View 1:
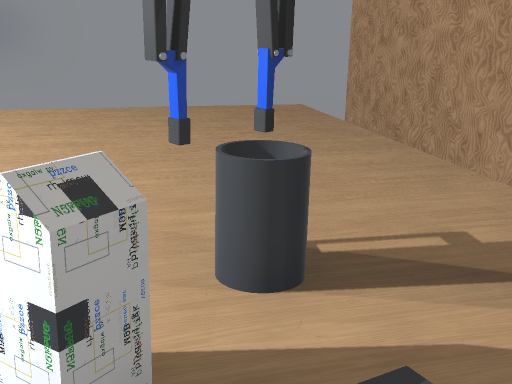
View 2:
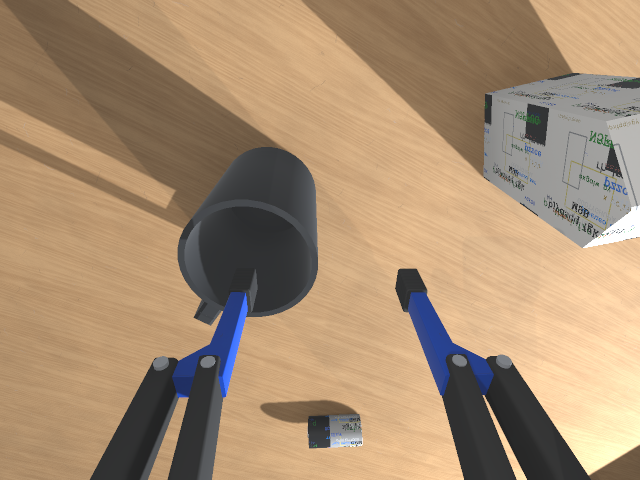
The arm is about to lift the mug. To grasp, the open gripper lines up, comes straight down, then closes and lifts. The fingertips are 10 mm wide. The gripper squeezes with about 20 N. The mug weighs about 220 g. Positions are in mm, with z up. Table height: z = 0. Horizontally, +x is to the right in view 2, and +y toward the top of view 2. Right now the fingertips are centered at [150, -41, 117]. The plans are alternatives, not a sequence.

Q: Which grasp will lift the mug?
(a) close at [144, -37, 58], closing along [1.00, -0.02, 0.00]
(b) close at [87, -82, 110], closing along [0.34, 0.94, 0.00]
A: (a)

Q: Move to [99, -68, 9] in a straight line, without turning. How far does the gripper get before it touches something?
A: About 51 mm

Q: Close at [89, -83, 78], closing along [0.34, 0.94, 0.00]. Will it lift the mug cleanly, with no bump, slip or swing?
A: Yes.
